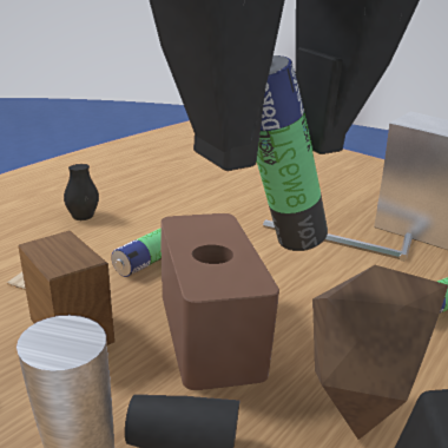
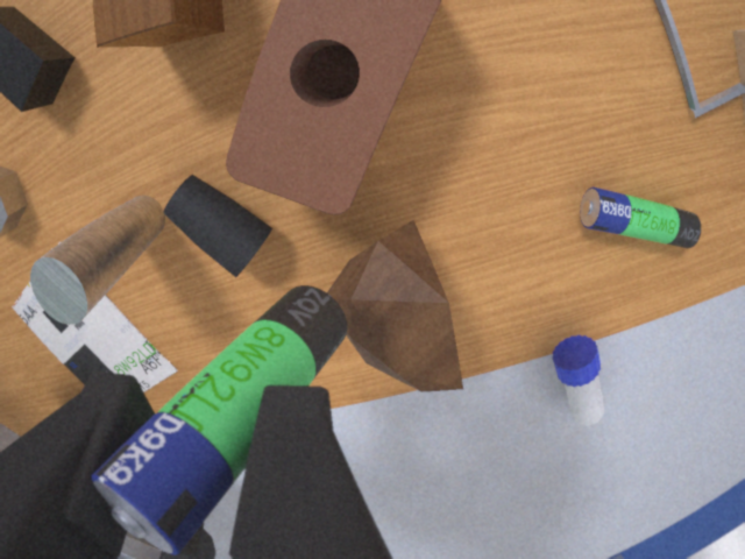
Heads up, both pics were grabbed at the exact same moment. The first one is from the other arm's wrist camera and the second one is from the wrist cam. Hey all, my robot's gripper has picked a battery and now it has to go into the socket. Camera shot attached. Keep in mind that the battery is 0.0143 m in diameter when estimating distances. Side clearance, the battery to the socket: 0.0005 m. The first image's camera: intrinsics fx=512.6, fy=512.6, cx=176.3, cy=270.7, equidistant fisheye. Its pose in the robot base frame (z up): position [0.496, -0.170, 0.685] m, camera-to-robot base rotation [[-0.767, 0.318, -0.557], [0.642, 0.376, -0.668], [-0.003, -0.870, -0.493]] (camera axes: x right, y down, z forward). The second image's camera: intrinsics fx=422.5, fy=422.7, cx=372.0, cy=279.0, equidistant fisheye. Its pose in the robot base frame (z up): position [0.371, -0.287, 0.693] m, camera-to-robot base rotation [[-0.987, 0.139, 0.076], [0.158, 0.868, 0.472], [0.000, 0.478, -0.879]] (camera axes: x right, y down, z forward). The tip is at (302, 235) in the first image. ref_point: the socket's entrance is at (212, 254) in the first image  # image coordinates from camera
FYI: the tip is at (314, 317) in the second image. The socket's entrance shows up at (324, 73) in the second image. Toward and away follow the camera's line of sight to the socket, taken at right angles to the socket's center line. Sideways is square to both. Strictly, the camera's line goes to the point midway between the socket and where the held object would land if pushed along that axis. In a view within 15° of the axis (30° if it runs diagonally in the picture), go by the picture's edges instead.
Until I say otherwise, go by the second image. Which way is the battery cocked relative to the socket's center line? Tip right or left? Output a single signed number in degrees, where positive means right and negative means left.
19
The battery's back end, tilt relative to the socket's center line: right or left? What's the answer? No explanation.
left
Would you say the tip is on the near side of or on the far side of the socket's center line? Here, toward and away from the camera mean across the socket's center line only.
far side
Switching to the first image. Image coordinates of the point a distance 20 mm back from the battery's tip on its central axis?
(289, 175)
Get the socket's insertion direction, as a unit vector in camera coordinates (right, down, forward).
[0.00, 0.87, 0.49]
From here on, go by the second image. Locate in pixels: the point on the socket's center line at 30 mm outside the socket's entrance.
(302, 75)
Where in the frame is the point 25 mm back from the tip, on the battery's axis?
(239, 399)
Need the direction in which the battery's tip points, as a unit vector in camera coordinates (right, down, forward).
[0.36, -0.44, 0.82]
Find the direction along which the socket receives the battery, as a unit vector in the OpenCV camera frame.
[0.00, -0.48, 0.88]
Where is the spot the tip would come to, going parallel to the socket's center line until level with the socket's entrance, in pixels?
(327, 258)
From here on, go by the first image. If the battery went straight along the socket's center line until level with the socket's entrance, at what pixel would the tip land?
(292, 313)
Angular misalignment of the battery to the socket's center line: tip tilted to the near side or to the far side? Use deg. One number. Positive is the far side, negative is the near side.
14
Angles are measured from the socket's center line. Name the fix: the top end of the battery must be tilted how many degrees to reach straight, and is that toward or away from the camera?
14 degrees away from the camera
